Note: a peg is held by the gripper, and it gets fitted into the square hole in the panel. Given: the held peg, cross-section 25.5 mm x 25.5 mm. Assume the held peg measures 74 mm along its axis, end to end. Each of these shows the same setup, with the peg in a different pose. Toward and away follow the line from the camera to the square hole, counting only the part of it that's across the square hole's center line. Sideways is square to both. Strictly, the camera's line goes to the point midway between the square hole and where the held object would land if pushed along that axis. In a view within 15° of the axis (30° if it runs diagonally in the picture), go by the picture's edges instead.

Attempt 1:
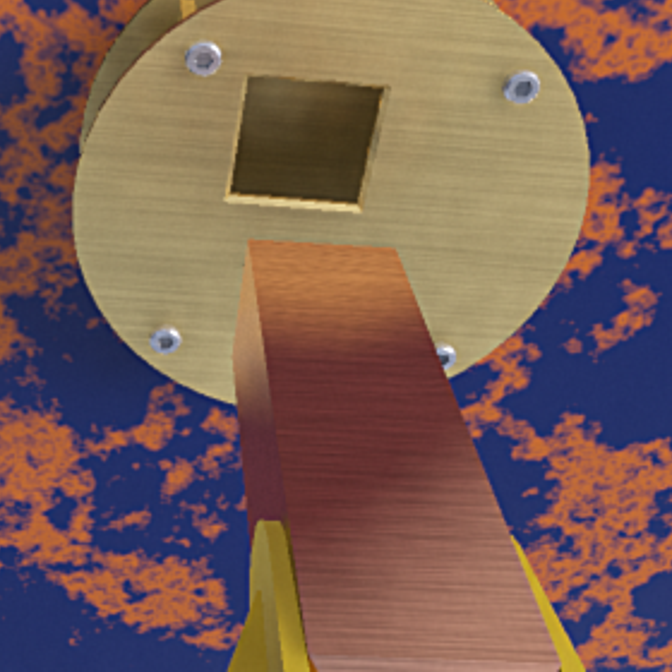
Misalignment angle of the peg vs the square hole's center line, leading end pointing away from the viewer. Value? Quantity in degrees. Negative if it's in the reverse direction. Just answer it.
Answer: 0
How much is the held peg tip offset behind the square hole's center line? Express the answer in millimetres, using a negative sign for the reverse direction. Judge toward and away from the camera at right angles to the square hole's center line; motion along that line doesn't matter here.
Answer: +13.9

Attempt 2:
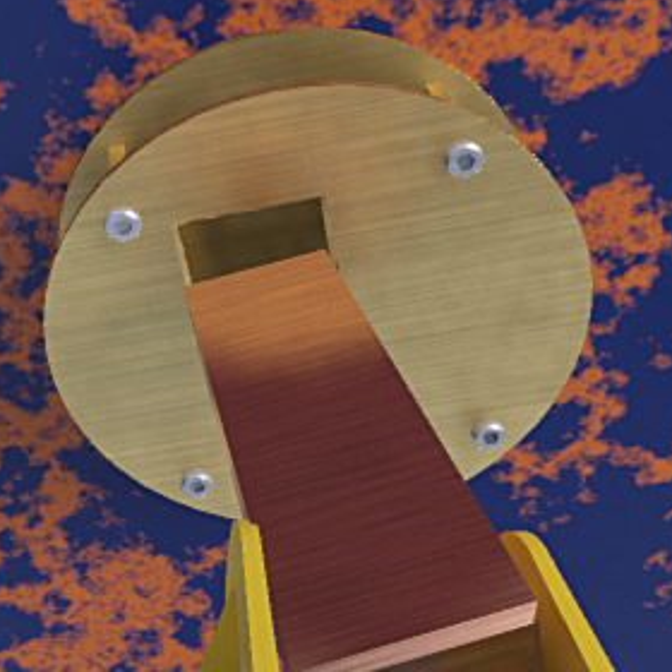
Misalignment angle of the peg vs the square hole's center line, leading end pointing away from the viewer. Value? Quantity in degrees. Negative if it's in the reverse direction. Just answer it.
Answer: +4
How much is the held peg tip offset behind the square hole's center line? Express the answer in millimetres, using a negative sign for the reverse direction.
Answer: +2.4

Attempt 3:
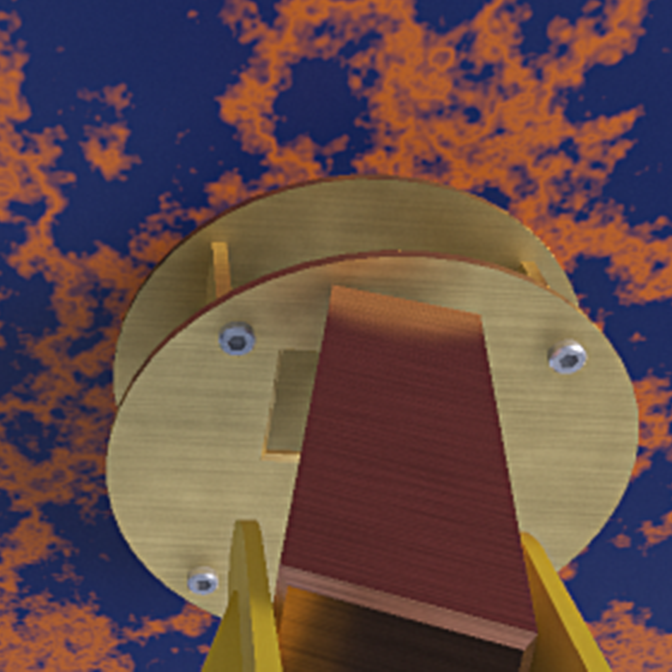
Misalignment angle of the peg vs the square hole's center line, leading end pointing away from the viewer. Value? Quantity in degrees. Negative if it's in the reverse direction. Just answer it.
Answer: +17
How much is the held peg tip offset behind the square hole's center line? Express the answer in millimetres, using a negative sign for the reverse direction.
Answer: -15.2

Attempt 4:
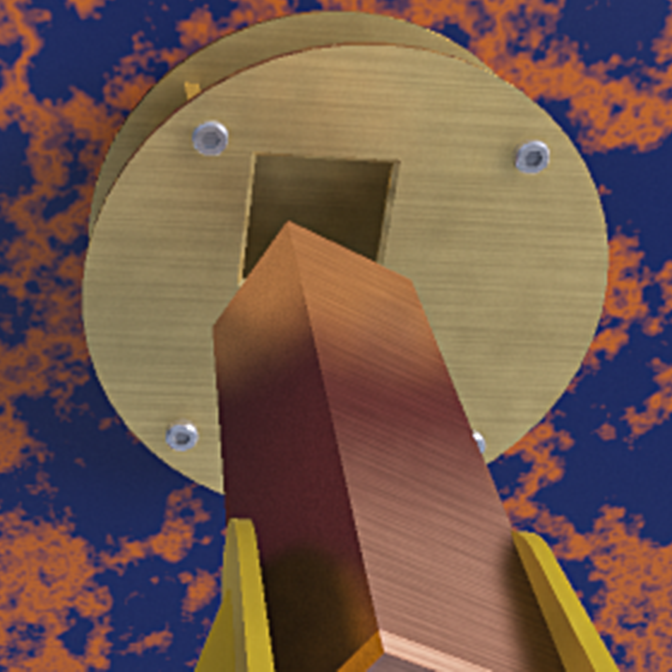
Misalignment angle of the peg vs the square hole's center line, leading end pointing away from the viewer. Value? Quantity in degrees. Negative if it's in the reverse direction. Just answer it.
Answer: -6
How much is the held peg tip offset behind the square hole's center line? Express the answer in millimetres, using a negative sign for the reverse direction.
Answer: +3.0

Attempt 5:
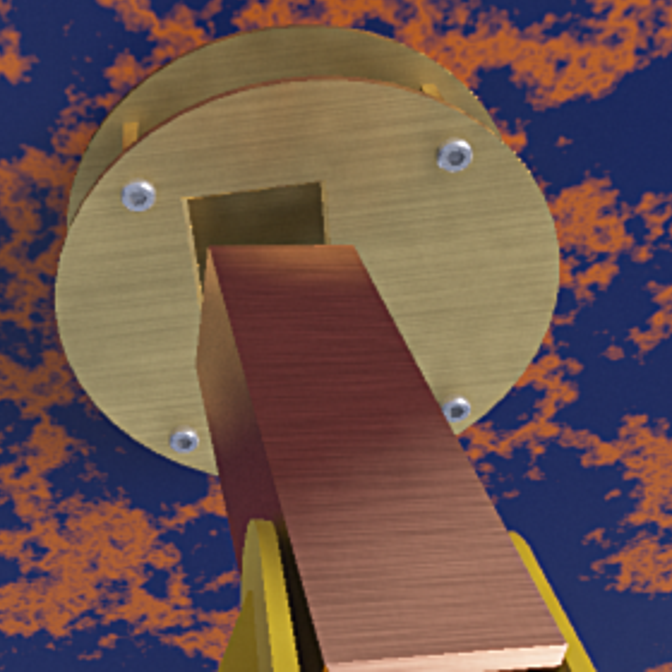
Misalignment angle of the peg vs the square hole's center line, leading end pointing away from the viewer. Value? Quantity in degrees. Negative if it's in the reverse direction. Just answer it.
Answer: 0
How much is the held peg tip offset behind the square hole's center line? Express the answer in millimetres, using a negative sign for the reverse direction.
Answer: -6.9

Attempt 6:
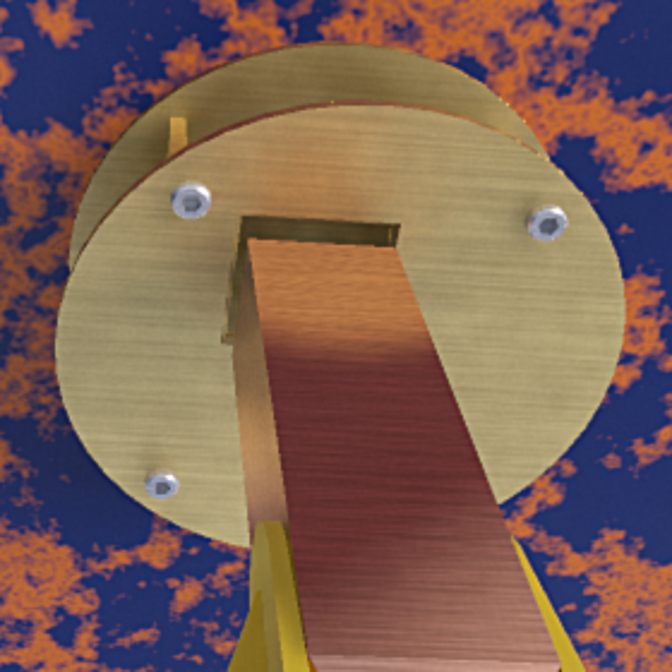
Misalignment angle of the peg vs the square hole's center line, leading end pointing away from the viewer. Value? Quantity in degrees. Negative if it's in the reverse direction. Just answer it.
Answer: 0
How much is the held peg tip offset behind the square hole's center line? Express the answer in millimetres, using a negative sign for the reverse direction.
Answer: +0.1

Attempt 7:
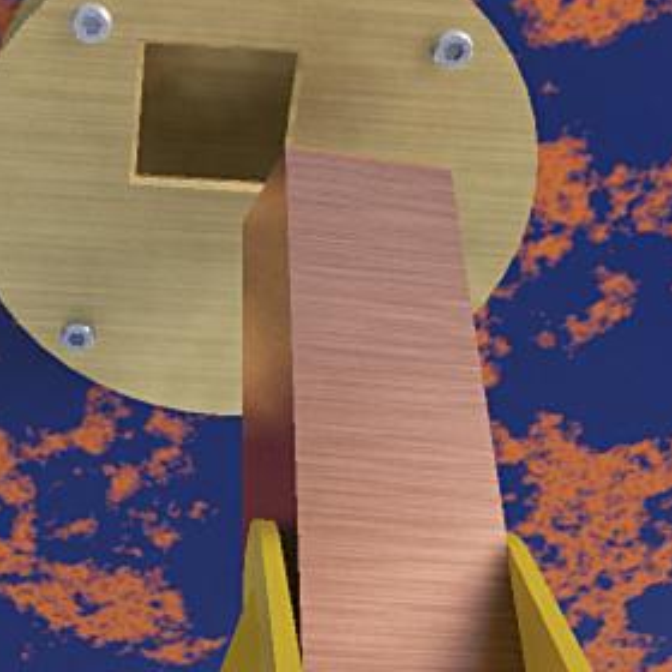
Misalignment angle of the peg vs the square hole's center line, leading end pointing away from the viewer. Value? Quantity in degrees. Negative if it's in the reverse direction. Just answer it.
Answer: -29
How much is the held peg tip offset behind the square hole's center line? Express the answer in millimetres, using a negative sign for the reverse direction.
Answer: +6.3

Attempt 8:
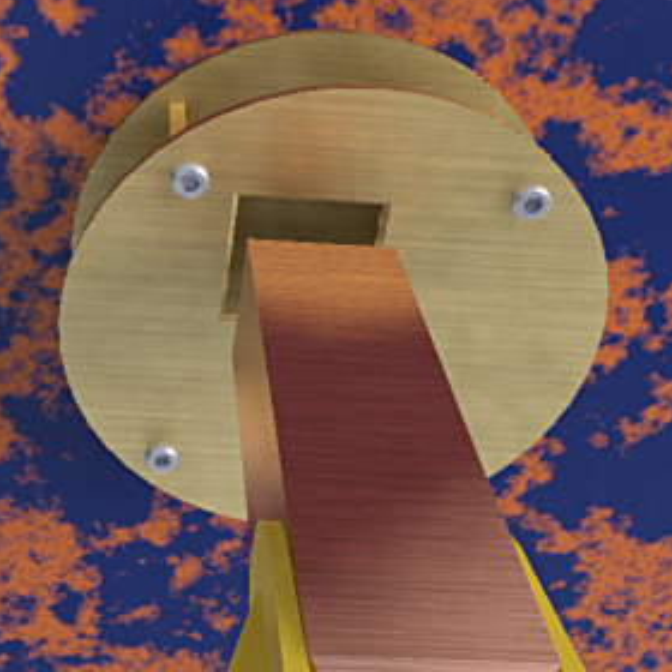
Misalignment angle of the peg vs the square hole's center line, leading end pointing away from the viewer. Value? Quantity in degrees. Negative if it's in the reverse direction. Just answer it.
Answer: 0
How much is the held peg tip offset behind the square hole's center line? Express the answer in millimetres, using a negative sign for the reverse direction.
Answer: 0.0
